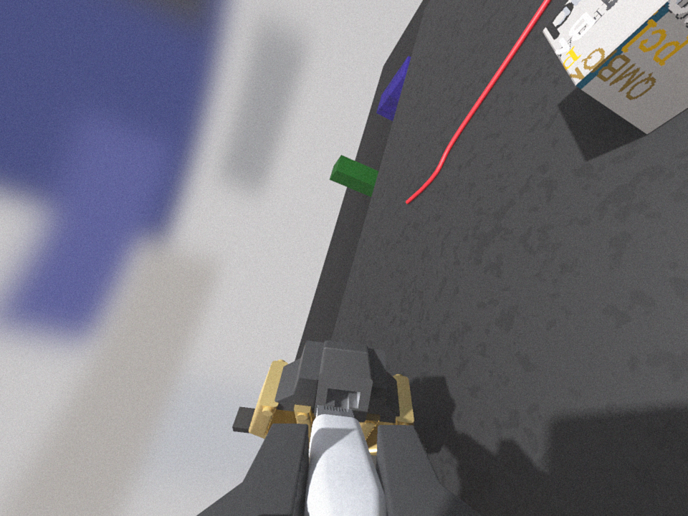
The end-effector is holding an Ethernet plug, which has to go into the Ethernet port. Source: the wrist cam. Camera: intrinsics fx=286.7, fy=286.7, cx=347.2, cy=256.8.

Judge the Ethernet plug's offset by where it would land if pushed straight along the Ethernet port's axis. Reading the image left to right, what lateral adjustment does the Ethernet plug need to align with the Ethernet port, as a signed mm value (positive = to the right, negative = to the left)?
+3.1 mm

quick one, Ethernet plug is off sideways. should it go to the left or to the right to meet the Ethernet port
to the right

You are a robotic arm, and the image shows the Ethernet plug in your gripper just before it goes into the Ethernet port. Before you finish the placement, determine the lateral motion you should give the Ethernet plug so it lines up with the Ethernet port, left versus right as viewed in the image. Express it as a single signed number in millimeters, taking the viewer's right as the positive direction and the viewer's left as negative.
+3.1 mm

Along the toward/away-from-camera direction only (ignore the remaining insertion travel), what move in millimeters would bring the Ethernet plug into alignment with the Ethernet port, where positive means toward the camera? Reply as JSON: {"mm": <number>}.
{"mm": 1.3}

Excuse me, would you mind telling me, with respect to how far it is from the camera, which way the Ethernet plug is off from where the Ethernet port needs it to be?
Too far from the camera

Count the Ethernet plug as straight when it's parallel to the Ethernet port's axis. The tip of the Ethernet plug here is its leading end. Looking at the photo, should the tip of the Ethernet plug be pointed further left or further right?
It should be pointed further right.

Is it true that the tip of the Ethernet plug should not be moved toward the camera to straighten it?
No

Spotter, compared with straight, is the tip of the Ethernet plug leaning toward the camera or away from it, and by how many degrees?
Away from the camera, 24°

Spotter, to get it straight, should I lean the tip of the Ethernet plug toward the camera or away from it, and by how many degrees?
Toward the camera, 24°
